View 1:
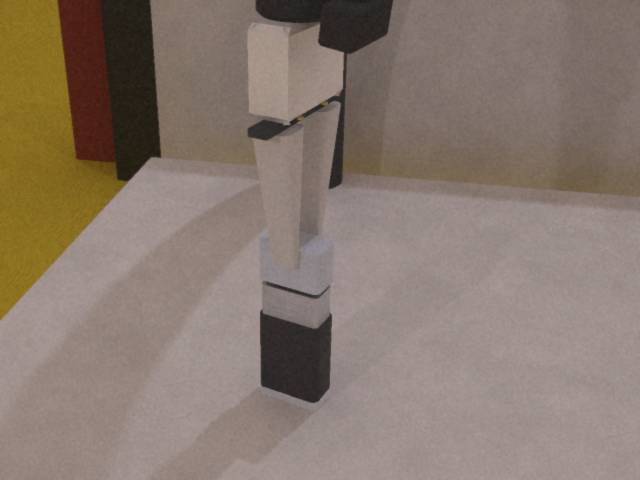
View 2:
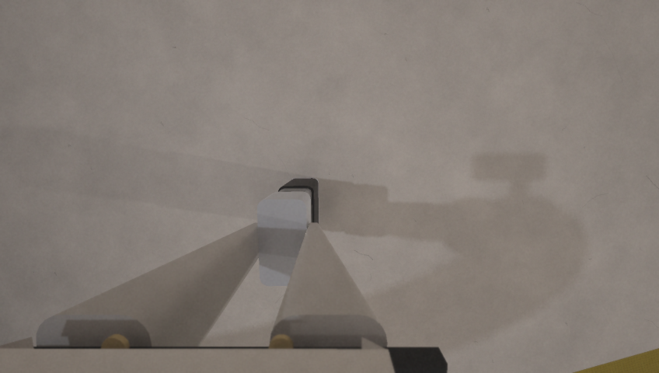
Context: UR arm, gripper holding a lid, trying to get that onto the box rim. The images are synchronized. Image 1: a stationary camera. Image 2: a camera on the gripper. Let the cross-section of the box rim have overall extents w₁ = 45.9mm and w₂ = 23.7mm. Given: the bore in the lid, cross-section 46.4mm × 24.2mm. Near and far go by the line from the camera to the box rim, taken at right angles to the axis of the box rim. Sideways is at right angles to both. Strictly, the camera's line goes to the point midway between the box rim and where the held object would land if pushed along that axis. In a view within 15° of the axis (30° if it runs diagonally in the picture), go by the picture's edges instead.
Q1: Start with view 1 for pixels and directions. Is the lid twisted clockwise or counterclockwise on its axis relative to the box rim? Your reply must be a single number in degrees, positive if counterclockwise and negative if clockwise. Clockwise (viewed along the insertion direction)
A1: 0.0
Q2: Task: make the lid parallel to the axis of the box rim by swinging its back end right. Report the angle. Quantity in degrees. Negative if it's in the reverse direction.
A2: -0.2
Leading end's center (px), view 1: [296, 279]
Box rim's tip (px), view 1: [296, 284]
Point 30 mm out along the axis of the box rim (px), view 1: [296, 247]
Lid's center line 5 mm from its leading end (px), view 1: [296, 273]
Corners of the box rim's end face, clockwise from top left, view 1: [260, 283], [276, 269], [332, 285], [317, 300]
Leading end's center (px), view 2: [290, 228]
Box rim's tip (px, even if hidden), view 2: [291, 226]
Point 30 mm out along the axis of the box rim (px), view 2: [284, 240]
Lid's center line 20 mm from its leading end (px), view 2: [286, 237]
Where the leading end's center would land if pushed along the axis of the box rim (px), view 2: [291, 226]
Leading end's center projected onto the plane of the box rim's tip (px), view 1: [296, 284]
